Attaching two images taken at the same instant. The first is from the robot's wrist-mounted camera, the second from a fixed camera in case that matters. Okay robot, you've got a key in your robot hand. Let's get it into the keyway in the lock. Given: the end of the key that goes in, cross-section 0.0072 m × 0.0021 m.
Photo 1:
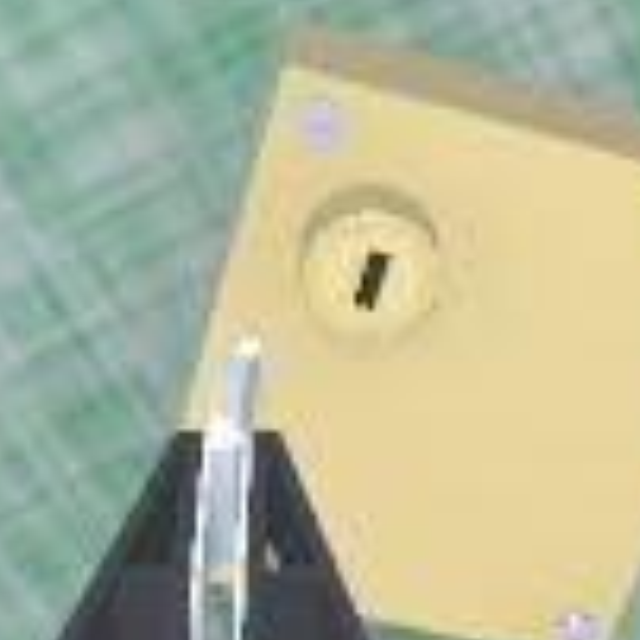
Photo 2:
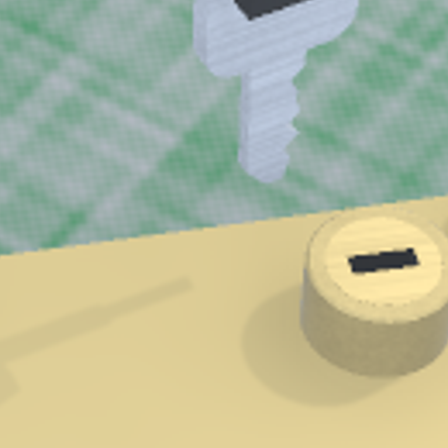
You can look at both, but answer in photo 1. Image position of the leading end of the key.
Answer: (252, 339)
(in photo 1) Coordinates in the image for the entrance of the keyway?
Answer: (371, 279)
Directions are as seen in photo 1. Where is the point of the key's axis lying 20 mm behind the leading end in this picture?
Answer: (239, 417)
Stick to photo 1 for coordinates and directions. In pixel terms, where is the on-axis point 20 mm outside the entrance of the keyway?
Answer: (378, 351)
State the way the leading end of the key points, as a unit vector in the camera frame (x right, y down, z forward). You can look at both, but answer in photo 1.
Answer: [0.04, -0.44, 0.89]
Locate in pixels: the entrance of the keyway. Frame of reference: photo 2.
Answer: (383, 261)
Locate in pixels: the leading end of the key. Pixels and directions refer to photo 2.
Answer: (269, 175)
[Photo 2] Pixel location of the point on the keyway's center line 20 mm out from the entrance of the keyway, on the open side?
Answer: (399, 142)
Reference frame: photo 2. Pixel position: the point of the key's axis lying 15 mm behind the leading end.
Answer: (273, 81)
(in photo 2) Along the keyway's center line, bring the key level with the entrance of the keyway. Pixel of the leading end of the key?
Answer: (267, 193)
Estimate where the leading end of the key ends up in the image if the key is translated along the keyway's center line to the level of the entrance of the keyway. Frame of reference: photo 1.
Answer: (253, 328)
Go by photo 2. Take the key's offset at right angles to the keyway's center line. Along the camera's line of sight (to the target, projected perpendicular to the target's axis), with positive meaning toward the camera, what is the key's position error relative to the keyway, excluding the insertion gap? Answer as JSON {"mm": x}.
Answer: {"mm": -8.2}
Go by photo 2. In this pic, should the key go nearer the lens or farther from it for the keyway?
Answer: Nearer
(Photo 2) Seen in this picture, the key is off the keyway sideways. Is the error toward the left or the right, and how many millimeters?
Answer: Toward the left, 13.9 mm
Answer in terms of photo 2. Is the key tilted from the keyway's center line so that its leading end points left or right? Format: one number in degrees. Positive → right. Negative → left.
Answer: 2
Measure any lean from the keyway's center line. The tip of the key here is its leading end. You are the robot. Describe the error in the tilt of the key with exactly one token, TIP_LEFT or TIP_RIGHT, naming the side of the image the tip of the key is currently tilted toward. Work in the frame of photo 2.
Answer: TIP_RIGHT
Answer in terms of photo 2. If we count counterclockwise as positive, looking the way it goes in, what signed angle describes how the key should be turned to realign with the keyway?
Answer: -15°
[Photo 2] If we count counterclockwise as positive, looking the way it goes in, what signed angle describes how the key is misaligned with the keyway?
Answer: 15°
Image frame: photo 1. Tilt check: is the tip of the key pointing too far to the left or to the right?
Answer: right
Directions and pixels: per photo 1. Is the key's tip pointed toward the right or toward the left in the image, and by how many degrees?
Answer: Toward the right, 3°
